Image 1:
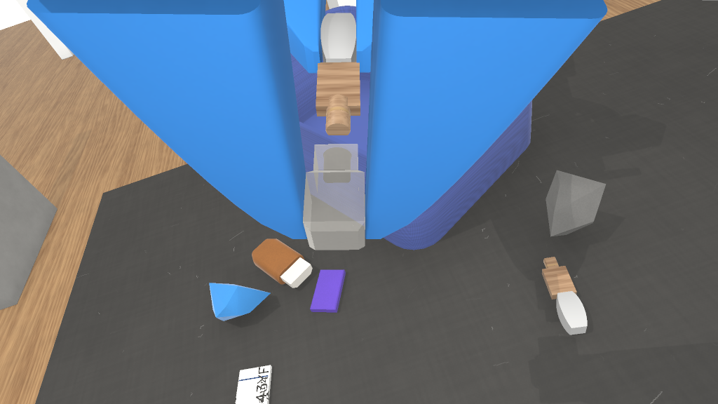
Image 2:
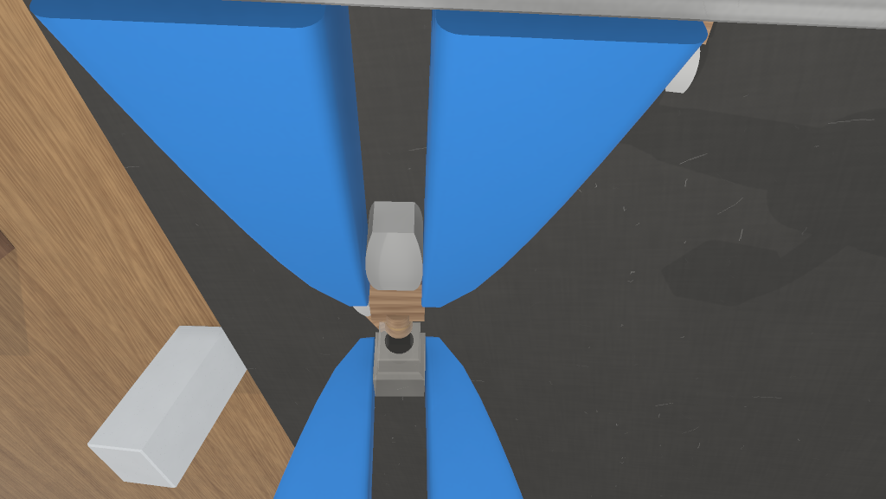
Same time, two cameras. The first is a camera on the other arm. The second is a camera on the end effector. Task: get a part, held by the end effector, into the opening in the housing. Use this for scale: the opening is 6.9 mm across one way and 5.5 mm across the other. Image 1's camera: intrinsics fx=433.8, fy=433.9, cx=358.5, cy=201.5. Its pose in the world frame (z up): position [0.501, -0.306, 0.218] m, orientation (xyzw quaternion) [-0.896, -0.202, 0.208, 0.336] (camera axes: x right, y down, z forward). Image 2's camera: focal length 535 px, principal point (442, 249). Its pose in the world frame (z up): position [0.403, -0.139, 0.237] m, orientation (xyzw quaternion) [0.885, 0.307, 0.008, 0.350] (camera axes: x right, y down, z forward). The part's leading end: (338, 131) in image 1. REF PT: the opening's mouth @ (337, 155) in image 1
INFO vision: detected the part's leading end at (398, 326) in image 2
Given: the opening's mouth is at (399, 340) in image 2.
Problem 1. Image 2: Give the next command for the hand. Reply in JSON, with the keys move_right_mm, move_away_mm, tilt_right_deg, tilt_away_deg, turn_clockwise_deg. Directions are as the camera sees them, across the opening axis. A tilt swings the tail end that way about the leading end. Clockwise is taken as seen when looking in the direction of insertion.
{"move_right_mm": 0.0, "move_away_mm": 0.0, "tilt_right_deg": 0, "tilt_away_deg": 0, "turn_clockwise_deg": 0}
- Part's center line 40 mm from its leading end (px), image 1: (339, 29)
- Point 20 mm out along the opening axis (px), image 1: (338, 97)
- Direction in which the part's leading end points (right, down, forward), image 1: [0.01, 0.87, -0.49]
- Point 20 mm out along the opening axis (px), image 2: (397, 302)
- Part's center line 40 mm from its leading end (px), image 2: (394, 228)
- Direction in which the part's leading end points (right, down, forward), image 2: [-0.05, 0.56, 0.83]
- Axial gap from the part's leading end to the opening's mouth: 8 mm
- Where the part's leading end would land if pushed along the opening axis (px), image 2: (399, 340)
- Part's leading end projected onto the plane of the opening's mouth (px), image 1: (337, 155)
